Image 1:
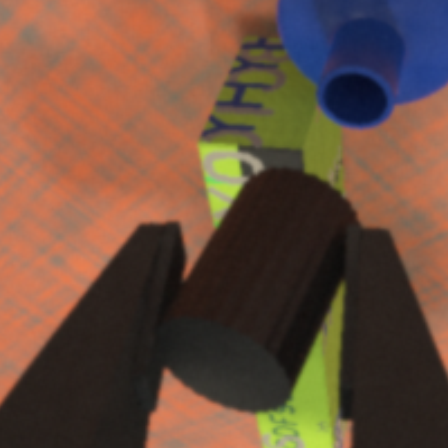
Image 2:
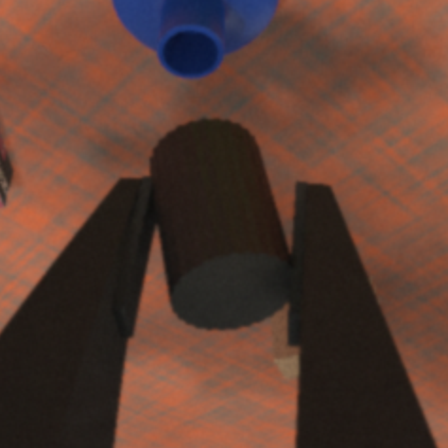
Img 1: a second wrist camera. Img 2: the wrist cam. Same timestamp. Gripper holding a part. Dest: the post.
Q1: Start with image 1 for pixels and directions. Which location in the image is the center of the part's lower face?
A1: [299, 217]

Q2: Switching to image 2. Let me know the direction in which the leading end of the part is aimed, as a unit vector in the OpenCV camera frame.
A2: [-0.26, -0.74, 0.62]

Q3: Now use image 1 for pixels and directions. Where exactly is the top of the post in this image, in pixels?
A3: [355, 99]

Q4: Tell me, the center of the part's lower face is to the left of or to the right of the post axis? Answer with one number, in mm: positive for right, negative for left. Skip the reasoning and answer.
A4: -3.9

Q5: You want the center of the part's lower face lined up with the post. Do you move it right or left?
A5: right

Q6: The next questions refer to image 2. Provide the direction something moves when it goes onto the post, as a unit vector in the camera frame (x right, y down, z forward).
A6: [-0.10, -0.75, 0.65]

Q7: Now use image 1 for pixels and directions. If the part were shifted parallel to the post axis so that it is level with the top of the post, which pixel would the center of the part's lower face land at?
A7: [335, 94]

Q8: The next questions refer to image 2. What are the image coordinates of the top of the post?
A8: [190, 53]

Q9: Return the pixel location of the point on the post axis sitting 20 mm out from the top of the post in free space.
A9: [186, 111]

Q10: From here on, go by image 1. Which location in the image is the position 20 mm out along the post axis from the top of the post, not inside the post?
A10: [337, 168]

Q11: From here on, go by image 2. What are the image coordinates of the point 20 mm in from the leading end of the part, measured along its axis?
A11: [222, 240]

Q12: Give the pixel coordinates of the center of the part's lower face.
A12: [204, 160]

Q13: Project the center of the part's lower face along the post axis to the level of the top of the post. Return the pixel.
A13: [207, 55]

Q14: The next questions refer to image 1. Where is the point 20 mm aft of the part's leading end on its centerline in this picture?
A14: [251, 308]

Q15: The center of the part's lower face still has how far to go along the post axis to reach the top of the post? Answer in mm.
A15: 33.5 mm

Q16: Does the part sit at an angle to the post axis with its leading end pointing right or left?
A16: right

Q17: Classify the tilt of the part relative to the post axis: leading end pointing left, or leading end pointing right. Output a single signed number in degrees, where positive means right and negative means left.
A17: +9
